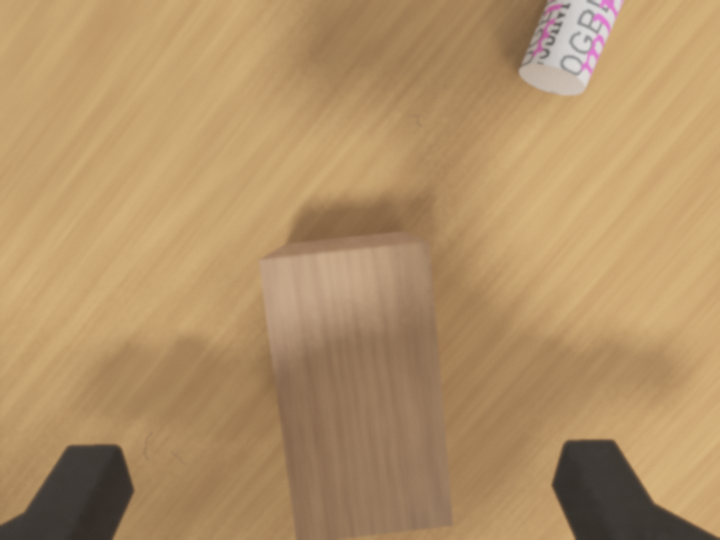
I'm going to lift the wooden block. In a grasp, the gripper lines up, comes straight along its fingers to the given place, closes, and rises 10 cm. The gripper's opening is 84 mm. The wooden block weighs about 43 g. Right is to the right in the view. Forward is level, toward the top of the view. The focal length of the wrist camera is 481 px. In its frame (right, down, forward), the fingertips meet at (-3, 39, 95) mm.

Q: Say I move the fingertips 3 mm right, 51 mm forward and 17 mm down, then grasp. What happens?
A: It's held firmly, and lifts cleanly.
